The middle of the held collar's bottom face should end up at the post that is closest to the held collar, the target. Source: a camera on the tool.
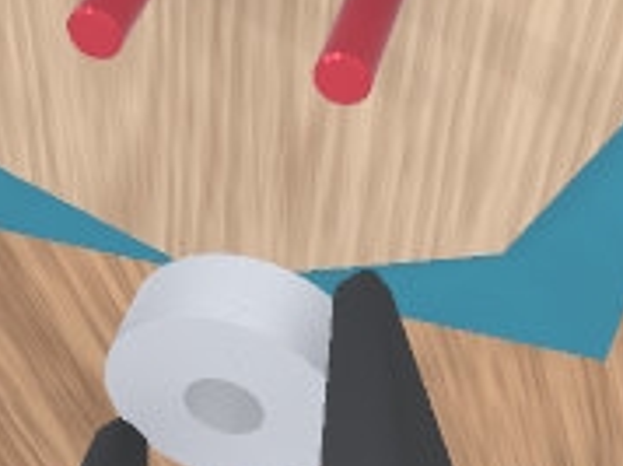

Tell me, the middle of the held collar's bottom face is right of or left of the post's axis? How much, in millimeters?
1.2 mm right
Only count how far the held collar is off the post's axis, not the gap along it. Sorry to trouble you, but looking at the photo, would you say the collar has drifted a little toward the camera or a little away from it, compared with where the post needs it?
toward
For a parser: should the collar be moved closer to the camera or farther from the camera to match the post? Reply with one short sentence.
It should be moved farther from the camera.
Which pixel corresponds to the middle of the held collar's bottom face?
[248, 343]
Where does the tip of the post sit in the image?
[341, 82]
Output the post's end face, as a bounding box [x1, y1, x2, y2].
[315, 59, 367, 104]
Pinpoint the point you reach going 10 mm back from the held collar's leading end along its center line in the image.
[226, 398]
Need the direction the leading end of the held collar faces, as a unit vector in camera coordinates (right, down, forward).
[0.29, -0.75, 0.60]
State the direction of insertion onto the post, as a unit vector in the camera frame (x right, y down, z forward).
[0.29, -0.75, 0.60]
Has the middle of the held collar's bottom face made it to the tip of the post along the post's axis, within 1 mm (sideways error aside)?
No
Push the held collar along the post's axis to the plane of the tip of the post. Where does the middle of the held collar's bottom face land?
[350, 77]
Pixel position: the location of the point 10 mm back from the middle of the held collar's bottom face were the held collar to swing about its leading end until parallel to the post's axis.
[226, 398]
